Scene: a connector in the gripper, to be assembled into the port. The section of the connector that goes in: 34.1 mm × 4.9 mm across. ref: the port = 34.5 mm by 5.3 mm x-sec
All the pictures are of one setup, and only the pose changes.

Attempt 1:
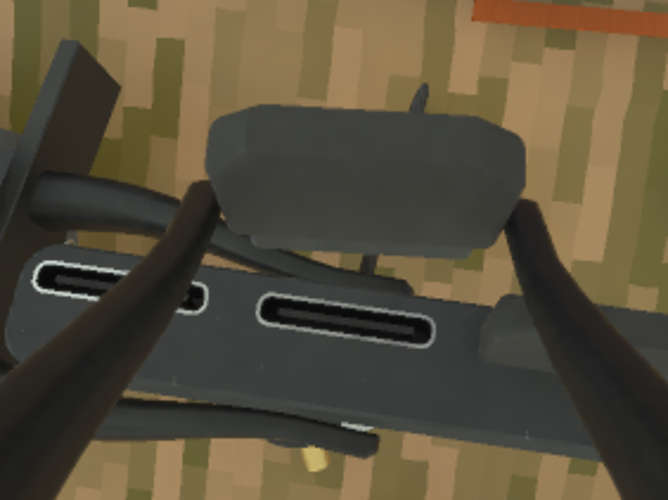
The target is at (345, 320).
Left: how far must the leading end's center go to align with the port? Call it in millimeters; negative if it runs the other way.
2.3
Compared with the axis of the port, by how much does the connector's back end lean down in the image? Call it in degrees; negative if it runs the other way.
0
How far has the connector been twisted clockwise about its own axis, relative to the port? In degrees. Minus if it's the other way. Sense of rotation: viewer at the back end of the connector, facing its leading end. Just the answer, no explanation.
-5

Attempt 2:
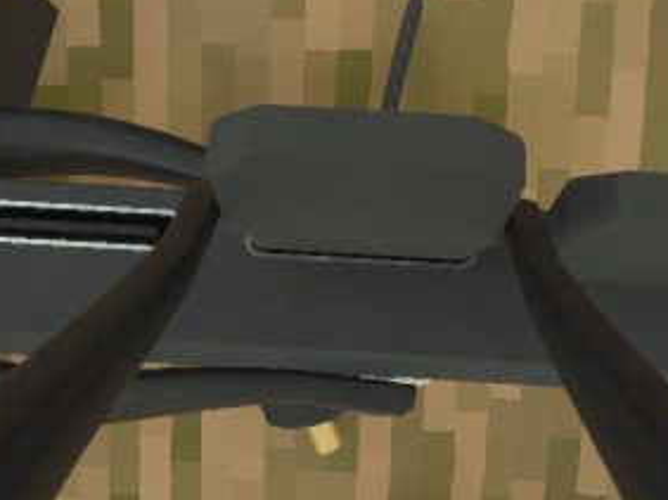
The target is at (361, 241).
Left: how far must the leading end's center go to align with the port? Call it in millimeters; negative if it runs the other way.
0.0
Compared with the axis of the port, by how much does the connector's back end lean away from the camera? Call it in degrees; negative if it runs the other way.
0
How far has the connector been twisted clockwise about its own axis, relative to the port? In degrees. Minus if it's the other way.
0

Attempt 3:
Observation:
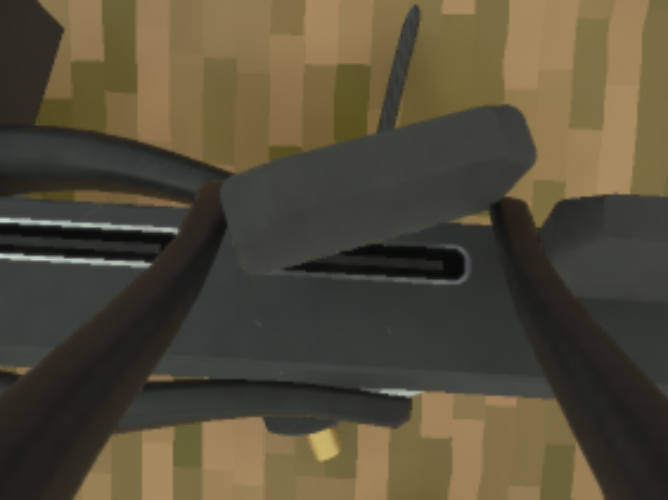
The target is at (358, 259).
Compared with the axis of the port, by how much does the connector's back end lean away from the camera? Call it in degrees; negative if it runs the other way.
-6
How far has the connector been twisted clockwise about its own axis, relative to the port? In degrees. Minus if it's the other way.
-20

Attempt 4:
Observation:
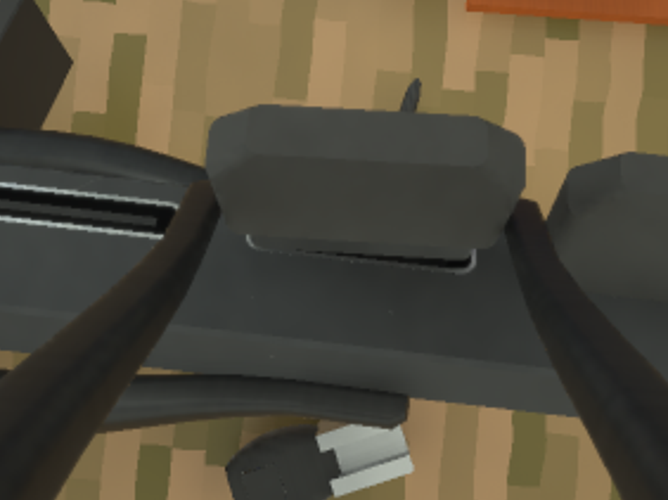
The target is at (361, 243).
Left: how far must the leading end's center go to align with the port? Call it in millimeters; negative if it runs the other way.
-0.1
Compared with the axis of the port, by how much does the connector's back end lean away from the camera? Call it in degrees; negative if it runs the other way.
-13
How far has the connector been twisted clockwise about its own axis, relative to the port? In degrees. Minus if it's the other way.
-3

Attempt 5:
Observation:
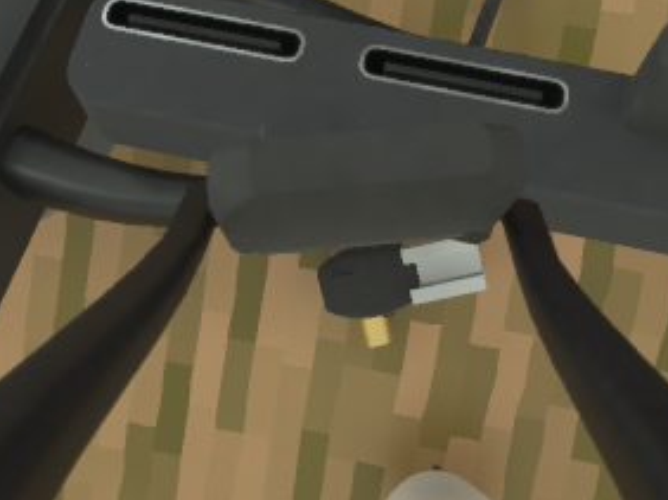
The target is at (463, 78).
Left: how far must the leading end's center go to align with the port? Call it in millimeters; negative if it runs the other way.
-12.1
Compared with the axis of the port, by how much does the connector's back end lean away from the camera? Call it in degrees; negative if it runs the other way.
-7
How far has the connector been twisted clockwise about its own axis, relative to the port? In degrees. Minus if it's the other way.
-18

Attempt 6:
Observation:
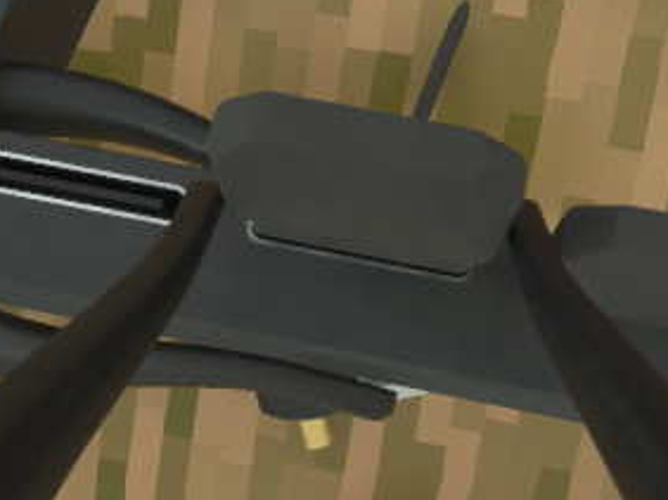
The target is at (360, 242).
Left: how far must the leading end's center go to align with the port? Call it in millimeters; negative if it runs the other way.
0.1
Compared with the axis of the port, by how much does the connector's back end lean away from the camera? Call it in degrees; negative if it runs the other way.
0
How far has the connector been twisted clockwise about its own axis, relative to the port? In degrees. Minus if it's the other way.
0

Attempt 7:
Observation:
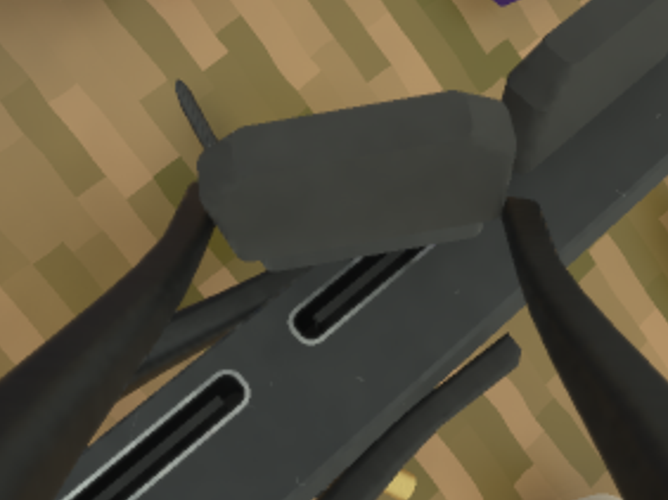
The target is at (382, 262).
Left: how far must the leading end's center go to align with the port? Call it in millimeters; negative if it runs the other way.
-2.0
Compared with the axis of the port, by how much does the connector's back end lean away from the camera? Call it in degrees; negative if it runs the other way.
-4
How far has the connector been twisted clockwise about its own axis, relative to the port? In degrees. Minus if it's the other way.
33

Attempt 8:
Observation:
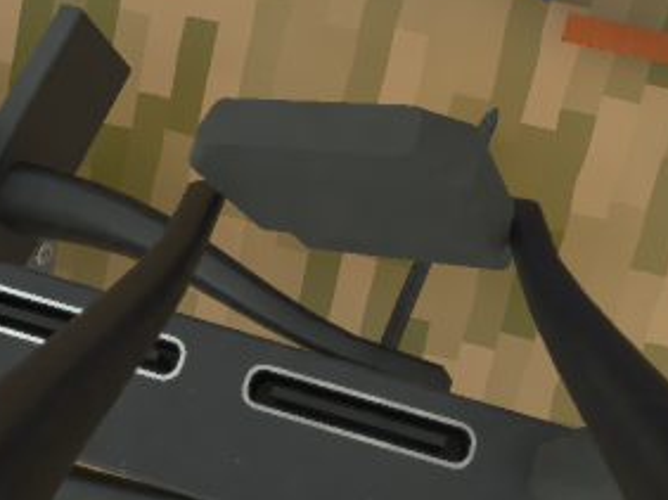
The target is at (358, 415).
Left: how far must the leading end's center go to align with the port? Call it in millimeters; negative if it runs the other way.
6.9
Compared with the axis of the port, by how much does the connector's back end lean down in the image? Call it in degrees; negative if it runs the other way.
-5
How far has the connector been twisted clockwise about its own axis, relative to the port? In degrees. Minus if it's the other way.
-3
